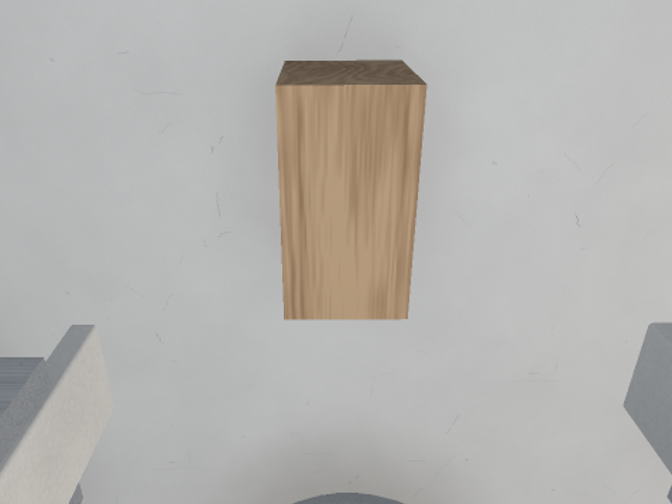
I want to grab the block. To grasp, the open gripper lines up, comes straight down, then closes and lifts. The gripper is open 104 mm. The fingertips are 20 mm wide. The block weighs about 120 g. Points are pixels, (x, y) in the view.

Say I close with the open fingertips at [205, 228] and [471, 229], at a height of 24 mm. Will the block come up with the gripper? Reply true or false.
true
